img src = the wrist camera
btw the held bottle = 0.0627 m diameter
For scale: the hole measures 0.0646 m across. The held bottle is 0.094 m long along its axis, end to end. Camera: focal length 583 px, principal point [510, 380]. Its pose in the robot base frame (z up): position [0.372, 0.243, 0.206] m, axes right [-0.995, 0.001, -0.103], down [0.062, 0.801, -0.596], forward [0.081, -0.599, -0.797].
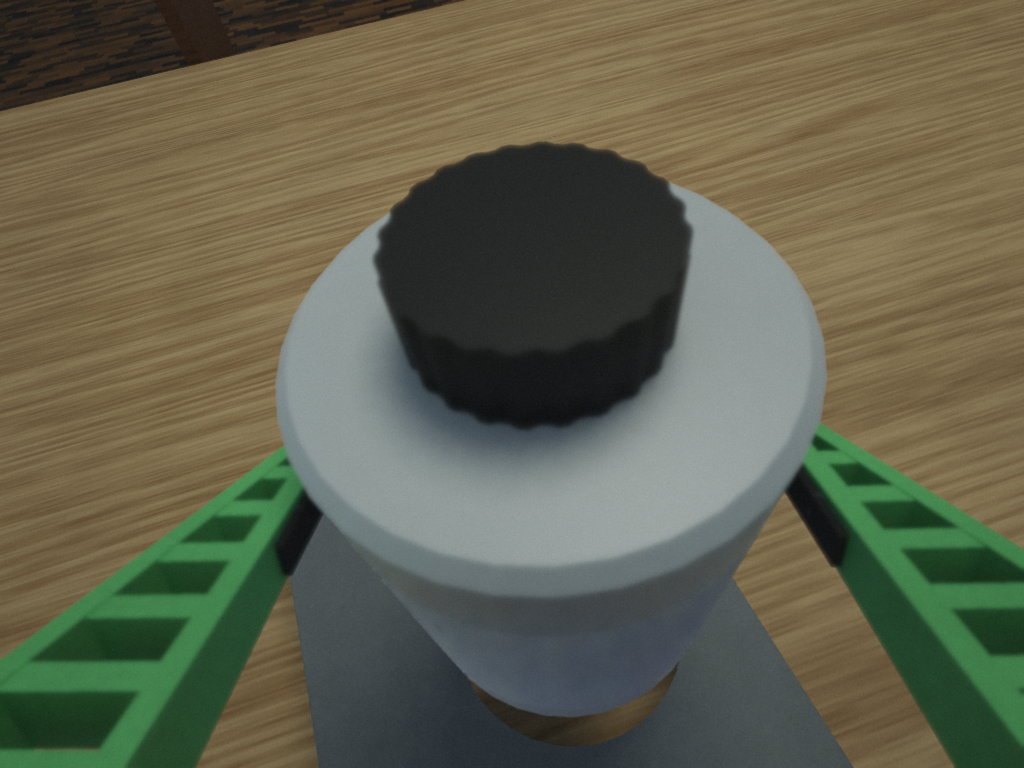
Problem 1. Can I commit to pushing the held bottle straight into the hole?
Yes. It's lined up and straight, so guide it straight in.
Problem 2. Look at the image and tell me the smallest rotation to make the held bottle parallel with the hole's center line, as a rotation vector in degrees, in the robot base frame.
[0, 0, 0]
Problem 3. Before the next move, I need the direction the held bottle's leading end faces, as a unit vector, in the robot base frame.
[0.00, 0.00, -1.00]
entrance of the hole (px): [566, 613]
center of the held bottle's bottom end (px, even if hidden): [561, 560]
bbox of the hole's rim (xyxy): [454, 508, 682, 746]
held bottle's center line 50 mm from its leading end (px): [550, 450]
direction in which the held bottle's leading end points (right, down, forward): [0.10, 0.59, 0.80]
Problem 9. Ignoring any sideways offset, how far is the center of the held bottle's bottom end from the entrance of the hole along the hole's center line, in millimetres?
Unclear when looking along the axis: roughly 34 to 53 mm. A side view would help.
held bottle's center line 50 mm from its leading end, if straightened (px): [550, 450]
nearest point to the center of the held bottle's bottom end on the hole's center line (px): [561, 561]
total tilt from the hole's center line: 0 degrees
